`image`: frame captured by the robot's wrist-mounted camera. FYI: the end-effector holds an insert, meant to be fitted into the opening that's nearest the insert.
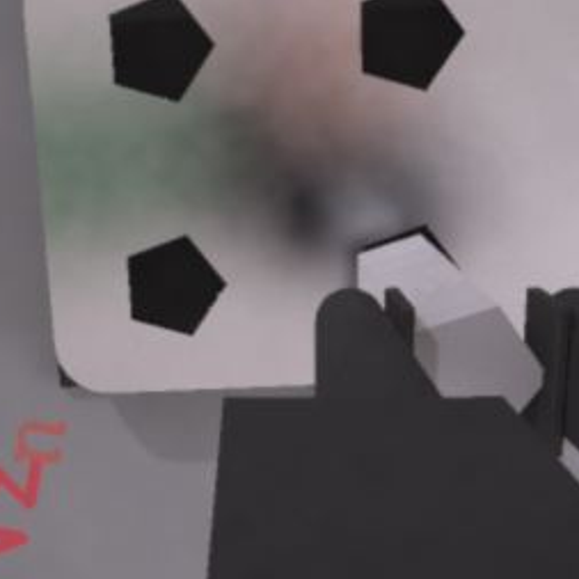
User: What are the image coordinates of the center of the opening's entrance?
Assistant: (408, 276)
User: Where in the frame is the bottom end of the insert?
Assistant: (401, 285)
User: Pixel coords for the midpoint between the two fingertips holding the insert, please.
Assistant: (459, 356)
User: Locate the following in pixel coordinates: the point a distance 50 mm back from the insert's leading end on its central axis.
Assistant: (453, 354)
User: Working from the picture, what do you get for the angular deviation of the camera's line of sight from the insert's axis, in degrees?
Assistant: 14°
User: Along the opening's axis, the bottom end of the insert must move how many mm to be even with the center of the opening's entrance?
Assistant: Hard to tell when looking along the axis: probably 0 to 14 mm. A side view would help.
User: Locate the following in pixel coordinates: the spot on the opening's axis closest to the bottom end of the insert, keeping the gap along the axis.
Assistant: (415, 284)
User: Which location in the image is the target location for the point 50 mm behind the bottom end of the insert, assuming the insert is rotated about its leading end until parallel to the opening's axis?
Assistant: (452, 352)
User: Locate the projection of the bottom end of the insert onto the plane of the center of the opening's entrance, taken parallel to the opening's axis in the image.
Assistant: (395, 277)
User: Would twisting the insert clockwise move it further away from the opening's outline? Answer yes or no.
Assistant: Yes
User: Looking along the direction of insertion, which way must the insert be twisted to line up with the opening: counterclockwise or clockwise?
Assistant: counterclockwise
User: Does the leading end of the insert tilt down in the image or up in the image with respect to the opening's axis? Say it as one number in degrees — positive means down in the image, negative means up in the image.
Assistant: 0
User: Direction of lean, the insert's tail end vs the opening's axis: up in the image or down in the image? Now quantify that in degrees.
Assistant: 0°
